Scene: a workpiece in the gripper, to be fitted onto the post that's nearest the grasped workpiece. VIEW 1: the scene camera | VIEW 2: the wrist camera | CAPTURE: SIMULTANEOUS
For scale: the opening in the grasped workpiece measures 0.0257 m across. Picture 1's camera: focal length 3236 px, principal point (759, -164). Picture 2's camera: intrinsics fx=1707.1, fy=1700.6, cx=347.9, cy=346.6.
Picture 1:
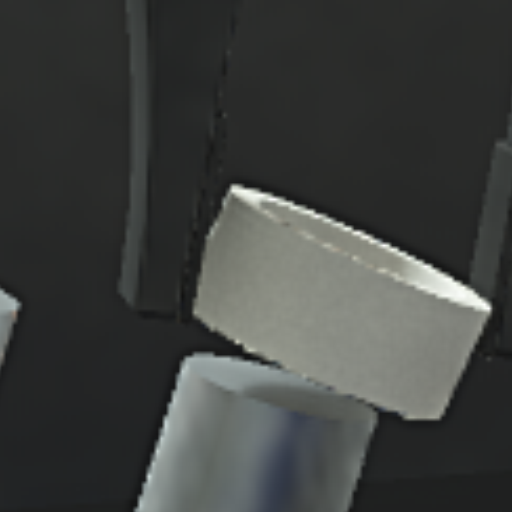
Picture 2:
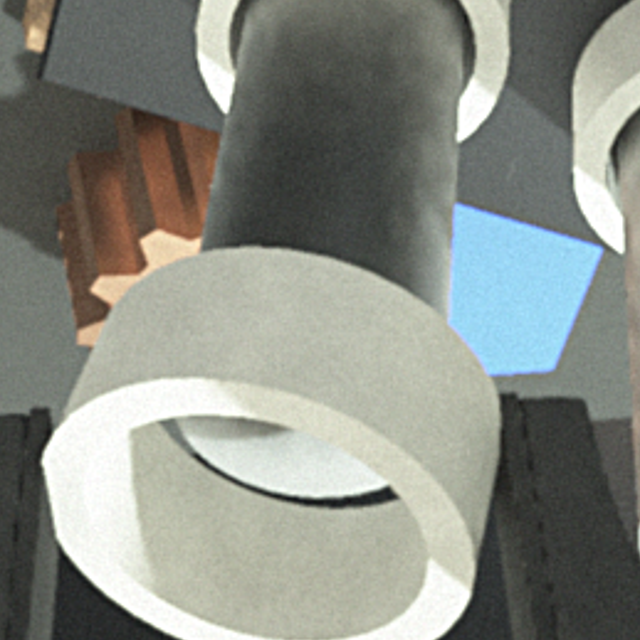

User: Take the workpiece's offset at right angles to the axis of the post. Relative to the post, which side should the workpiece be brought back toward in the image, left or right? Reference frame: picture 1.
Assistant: Left
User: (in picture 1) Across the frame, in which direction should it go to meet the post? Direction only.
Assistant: left
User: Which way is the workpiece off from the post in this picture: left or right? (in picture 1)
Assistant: right
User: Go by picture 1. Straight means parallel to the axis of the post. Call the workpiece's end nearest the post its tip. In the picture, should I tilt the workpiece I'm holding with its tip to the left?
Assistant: No
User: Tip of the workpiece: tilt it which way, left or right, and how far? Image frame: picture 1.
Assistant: 8° to the right
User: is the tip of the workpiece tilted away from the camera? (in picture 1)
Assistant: no
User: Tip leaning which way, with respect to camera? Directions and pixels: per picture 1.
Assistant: Toward the camera.
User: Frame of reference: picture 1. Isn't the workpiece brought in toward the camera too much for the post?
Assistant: Yes
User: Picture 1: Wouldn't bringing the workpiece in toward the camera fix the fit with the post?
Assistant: No
